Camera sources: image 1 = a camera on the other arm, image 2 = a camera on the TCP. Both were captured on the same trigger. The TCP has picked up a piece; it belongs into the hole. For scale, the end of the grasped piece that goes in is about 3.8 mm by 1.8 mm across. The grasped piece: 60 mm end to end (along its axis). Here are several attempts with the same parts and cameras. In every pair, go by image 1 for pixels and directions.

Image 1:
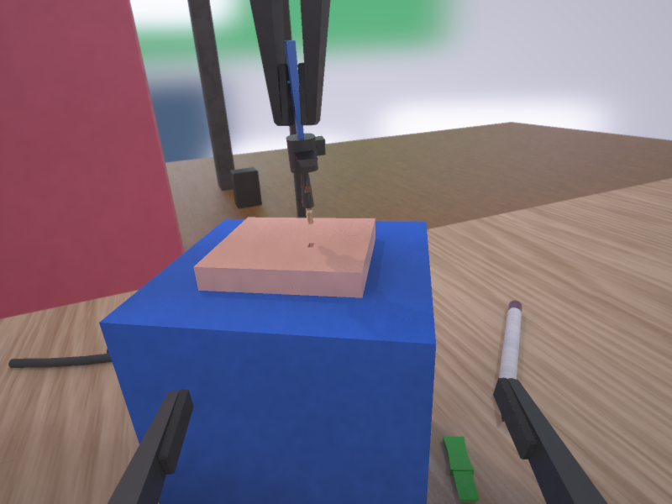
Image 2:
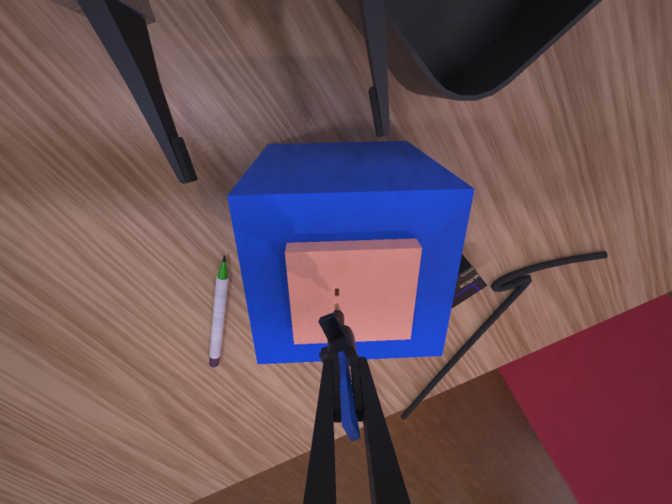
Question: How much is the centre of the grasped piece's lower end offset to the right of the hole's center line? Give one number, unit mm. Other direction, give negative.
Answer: +0.4
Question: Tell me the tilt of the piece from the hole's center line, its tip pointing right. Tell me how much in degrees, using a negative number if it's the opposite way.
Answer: +2

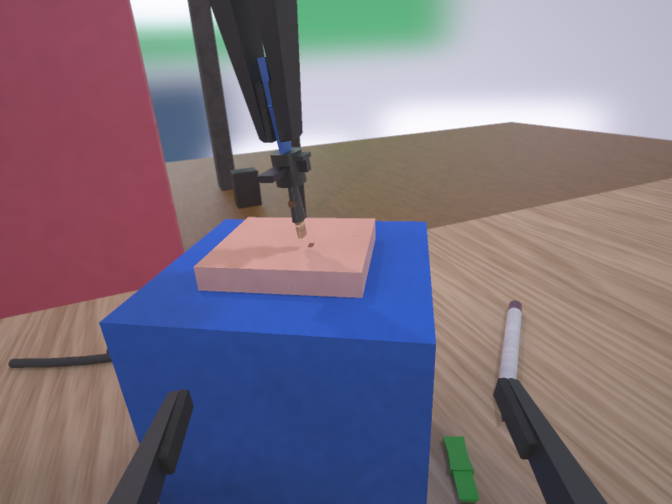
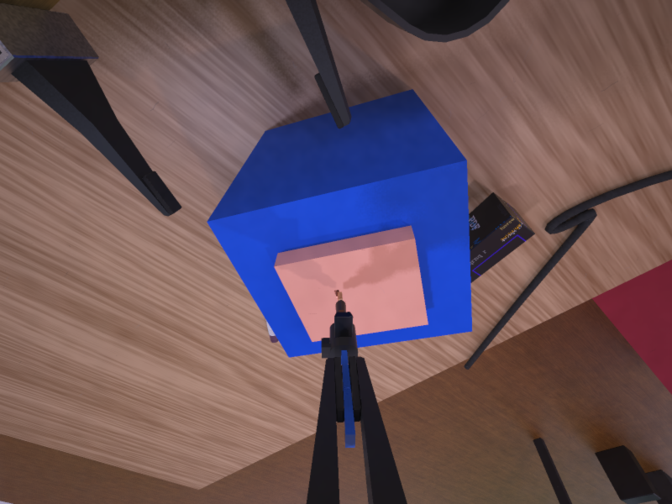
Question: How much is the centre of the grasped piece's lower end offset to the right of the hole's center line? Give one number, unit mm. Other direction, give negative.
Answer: -2.9
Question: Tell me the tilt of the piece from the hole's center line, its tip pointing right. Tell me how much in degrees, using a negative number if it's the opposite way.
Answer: +6
